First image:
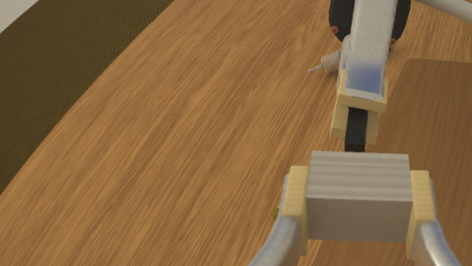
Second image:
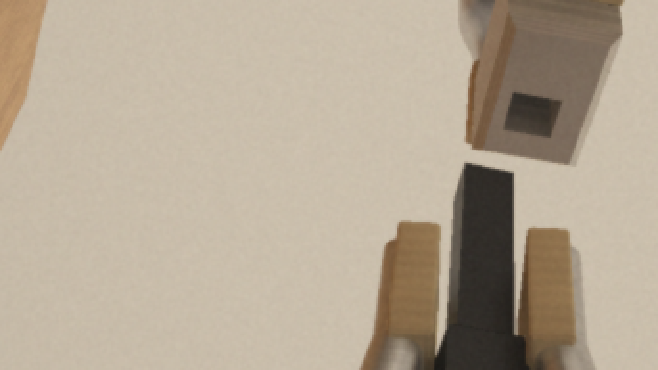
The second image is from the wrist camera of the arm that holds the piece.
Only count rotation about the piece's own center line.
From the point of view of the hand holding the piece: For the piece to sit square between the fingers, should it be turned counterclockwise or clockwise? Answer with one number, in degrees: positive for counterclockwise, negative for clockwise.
12
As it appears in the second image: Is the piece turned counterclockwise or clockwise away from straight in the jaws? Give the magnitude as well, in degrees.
Clockwise, 12°
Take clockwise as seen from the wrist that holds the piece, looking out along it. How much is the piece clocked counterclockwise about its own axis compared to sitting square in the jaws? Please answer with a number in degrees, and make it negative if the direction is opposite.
-12
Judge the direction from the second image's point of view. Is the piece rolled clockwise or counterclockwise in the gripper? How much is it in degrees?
Clockwise, 12°
